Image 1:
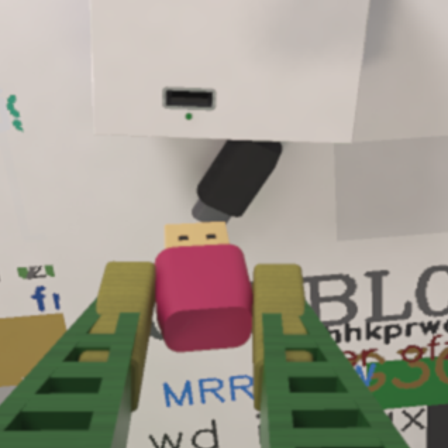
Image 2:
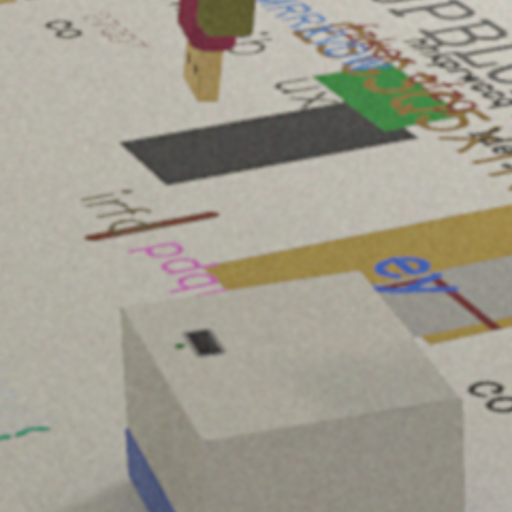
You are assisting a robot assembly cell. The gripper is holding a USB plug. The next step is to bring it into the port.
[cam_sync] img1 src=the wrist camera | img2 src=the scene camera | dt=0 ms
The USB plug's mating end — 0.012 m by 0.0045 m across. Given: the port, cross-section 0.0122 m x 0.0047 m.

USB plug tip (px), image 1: (194, 232)
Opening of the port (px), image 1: (189, 98)
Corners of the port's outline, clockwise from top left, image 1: (165, 89), (213, 91), (212, 107), (165, 105)
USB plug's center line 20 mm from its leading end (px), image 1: (203, 290)
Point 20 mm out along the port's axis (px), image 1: (184, 137)
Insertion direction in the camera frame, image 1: [-0.09, -0.43, 0.90]
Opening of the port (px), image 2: (204, 342)
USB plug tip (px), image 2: (200, 89)
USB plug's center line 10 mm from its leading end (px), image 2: (205, 44)
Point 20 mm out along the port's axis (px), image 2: (199, 255)
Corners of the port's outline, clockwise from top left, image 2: (185, 333), (207, 329), (222, 352), (200, 356)
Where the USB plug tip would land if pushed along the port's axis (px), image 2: (214, 350)
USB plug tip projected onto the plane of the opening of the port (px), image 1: (207, 96)
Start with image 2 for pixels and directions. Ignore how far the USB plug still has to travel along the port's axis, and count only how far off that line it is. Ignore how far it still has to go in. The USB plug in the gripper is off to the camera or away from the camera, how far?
To the camera, 4.3 mm.
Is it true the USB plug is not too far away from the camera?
Yes
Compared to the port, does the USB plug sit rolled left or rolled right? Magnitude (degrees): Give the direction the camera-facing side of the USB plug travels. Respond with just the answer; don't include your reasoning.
0.1° right
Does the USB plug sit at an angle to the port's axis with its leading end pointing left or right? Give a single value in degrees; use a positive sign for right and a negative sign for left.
-8.0
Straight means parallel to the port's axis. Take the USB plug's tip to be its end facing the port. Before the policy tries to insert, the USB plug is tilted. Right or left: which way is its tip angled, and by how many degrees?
Left, 8.0 degrees
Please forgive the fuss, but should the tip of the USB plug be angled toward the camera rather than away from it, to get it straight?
Yes
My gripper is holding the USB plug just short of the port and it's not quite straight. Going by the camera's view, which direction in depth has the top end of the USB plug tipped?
Toward the camera
